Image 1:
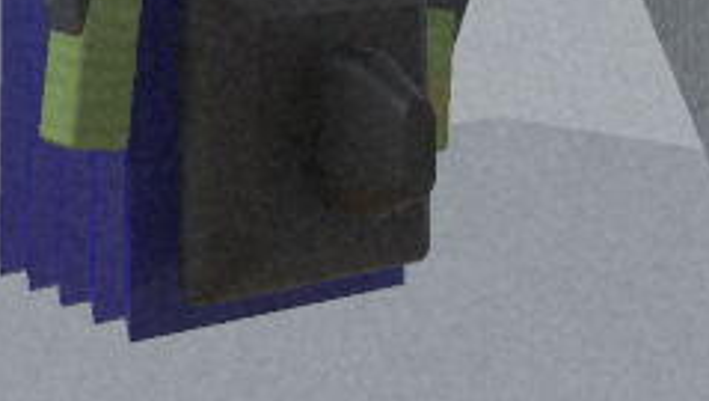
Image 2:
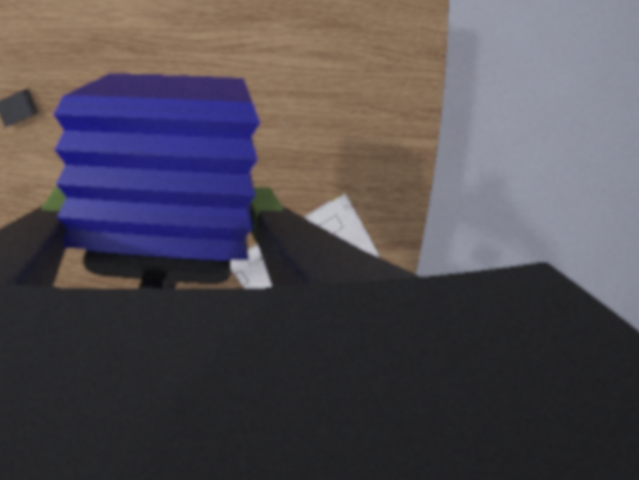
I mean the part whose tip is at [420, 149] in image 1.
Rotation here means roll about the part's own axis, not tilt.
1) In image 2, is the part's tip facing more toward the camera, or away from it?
away
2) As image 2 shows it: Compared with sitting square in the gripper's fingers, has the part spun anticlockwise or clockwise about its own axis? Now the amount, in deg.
clockwise, 6.8 degrees
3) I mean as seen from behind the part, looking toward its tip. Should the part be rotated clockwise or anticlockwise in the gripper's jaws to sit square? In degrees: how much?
anticlockwise, 6.8 degrees
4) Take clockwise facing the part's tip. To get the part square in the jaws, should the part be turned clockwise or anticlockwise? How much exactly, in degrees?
clockwise, 6.8 degrees
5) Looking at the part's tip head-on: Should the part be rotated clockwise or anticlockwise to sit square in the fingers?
clockwise
